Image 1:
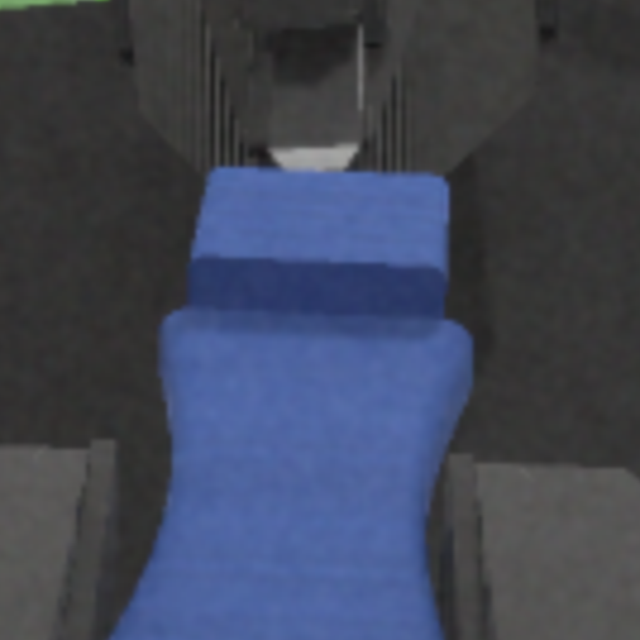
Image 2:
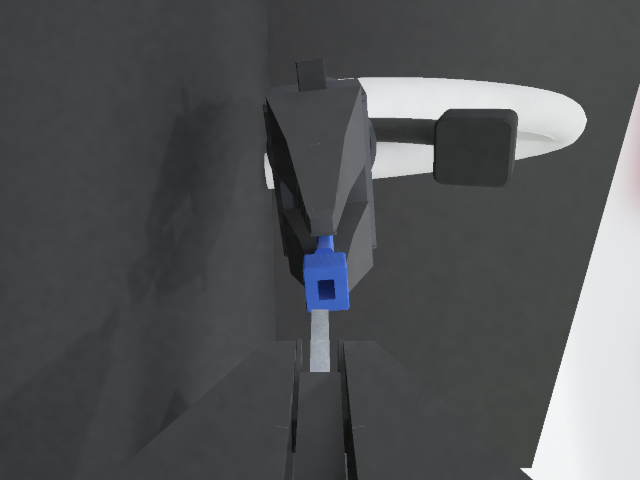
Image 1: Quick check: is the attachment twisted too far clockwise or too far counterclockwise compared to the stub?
clockwise
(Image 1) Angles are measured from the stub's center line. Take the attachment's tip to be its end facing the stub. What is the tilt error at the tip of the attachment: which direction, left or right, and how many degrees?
Right, 3°
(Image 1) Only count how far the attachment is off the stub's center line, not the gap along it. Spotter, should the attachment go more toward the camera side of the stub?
No
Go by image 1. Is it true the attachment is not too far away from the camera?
Yes
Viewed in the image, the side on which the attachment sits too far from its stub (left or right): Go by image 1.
Right
